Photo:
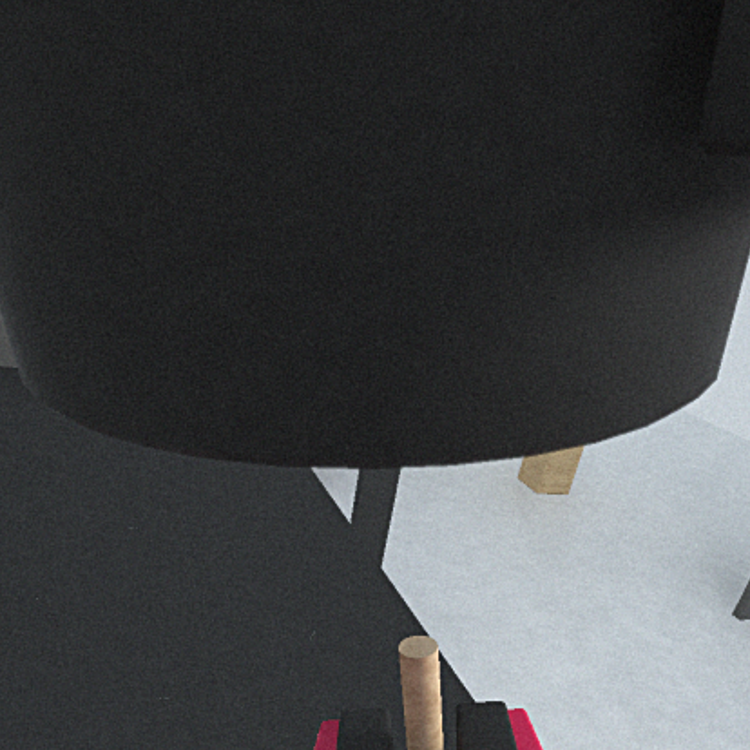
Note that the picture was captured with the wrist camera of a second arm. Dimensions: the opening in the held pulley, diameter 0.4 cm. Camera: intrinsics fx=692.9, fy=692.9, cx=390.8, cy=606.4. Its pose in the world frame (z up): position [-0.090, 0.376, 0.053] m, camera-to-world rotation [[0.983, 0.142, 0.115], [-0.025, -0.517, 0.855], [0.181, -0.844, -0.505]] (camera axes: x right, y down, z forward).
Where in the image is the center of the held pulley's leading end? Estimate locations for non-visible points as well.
(373, 342)
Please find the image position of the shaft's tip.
(418, 646)
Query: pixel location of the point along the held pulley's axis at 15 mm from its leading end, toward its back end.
(369, 111)
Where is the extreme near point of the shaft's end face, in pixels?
(419, 658)
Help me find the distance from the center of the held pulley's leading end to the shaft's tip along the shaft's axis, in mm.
26.3 mm
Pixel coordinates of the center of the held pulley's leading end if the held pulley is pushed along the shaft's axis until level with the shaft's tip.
(397, 621)
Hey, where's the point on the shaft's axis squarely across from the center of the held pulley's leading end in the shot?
(398, 353)
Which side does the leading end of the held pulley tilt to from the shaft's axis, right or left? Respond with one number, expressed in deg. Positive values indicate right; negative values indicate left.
-4
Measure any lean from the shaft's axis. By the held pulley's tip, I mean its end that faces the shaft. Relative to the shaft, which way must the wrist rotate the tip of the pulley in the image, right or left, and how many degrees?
Right, 4 degrees
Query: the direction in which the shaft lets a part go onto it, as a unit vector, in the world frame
[0.26, 0.00, -0.97]
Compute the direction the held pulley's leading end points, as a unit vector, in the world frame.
[0.18, 0.06, -0.98]
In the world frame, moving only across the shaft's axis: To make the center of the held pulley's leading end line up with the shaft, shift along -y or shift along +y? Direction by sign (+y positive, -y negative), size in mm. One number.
-4.7
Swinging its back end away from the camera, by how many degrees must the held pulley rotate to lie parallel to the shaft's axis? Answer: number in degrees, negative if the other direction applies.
4
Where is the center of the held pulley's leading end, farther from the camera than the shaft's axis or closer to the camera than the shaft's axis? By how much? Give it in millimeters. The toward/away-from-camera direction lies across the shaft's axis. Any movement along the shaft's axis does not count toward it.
farther, 4.7 mm
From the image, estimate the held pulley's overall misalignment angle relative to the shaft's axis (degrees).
5 degrees
